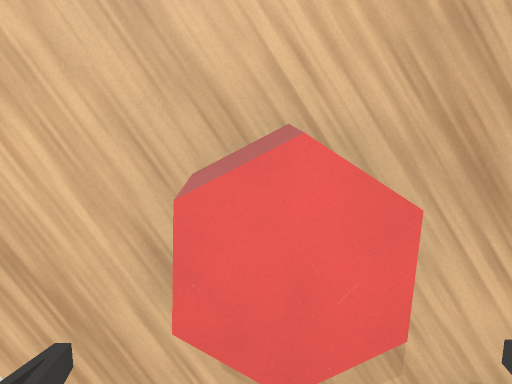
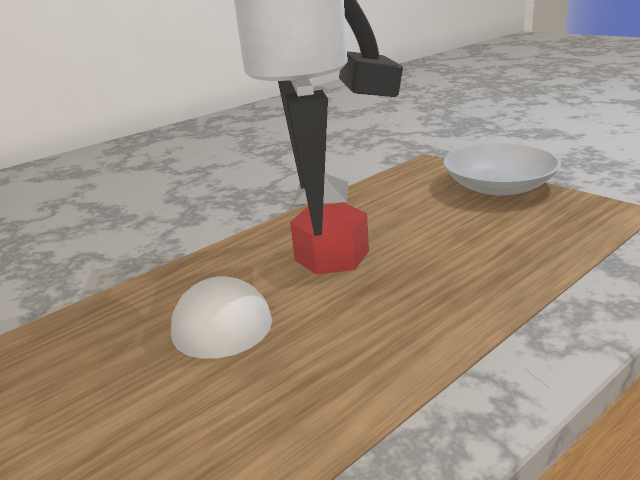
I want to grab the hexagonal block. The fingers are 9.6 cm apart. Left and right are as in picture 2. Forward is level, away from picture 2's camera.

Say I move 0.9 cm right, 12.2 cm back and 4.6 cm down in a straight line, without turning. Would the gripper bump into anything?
Yes
